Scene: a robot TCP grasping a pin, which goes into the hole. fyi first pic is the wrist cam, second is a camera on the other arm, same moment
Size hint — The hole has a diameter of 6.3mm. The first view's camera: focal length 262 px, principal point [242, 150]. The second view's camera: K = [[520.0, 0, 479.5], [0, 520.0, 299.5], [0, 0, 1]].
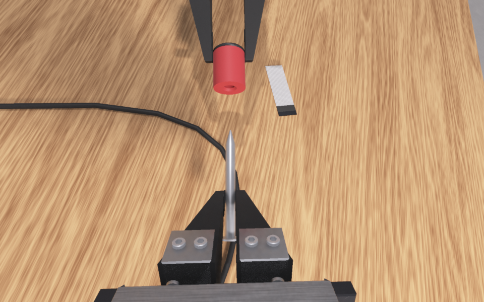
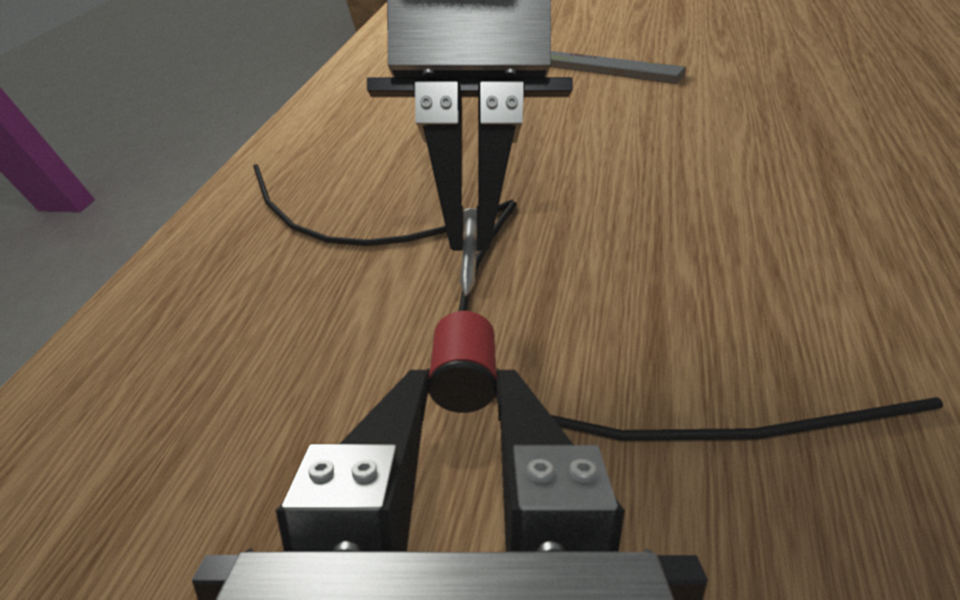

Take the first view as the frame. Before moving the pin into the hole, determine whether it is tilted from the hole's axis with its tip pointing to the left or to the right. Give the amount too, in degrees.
1° right
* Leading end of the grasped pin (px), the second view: [466, 294]
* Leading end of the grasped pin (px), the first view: [230, 130]
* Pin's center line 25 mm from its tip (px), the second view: [468, 261]
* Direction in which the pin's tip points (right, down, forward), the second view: [-0.02, 0.56, -0.83]
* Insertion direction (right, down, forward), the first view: [-0.03, -0.98, 0.18]
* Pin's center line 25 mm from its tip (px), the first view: [230, 170]
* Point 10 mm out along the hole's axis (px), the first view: [229, 103]
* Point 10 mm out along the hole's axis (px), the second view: [465, 317]
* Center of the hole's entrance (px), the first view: [229, 88]
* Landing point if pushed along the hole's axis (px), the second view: [464, 339]
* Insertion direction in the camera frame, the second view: [0.00, 0.57, -0.82]
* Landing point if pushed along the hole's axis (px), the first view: [229, 89]
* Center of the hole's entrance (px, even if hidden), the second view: [464, 335]
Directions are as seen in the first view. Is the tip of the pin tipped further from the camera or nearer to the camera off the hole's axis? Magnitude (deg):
1° nearer
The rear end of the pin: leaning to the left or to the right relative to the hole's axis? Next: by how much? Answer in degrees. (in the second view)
1° right
